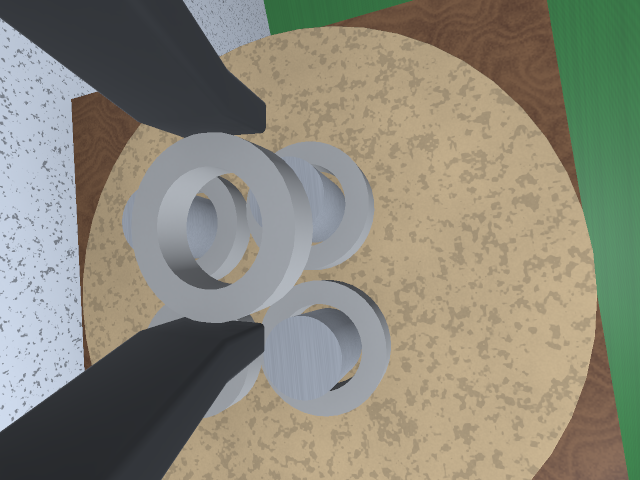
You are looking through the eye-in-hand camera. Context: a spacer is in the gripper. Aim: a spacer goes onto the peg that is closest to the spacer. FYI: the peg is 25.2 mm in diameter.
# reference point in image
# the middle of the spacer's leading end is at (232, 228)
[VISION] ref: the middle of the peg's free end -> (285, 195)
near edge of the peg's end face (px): (321, 207)
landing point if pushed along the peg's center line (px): (265, 235)

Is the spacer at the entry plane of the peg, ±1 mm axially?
no
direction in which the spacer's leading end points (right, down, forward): [0.32, -0.03, 0.95]

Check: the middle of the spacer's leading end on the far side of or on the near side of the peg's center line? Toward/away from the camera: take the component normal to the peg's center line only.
far side
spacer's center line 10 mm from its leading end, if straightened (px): (212, 224)
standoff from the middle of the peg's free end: 21 mm
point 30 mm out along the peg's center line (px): (239, 174)
